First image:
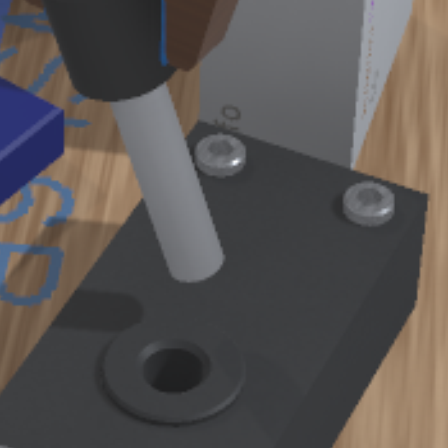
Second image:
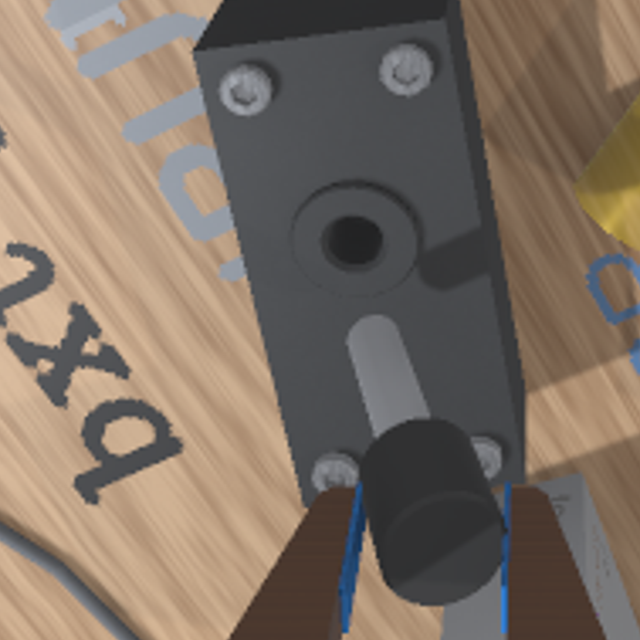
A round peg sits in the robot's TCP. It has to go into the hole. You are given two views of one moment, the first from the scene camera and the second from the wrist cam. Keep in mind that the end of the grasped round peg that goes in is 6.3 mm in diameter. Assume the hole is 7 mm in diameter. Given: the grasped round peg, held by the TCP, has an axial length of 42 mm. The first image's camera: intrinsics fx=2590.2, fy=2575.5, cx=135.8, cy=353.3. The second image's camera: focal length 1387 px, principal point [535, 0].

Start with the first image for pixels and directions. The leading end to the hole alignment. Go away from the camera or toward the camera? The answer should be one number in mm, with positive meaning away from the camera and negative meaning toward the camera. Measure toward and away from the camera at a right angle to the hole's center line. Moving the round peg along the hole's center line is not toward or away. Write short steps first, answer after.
The first image: leading end at [198, 269], hole at [173, 366]
The second image: leading end at [372, 335], hole at [354, 243]
Let g be the gap along the axis, d the offset away from the first image's camera, and s the offset to the right in the first image
s ≈ 2.6 mm
In the first image it looks 10.9 mm out along the axis: 0.69 g + 0.73 d = 10.9
In the second image it looks 4.6 mm across the axis (right is positive): 0.73 d - 0.69 s = 4.6
Solving: g = 6.5 mm, d = 8.8 mm
Final answer: -8.8
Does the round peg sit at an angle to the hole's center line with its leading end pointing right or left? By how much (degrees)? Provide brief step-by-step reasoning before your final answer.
Leading end at [198, 269]
30 mm back along its center line: [125, 56]
If it were straight, that would be at [204, 62]
The difference has a component of 79.8 px left
At about 9.65 px/mm, that's 79.8 / 9.65 = 8.3 mm
Its rear end leans asin(8.3 / 30) = 16° that way, so its leading end points right
Final answer: 16° right
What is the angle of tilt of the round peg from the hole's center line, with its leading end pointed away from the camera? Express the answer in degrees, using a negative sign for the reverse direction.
-4
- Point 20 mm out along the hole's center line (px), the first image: [175, 236]
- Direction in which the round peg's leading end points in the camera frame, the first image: [0.27, 0.72, 0.64]
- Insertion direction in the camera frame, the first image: [0.00, 0.69, 0.72]
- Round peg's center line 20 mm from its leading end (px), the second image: [401, 423]
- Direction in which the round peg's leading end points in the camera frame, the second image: [-0.27, -0.26, 0.93]
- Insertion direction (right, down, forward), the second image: [0.00, -0.35, 0.94]
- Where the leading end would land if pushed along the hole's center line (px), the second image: [377, 304]
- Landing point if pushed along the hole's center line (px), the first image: [197, 310]
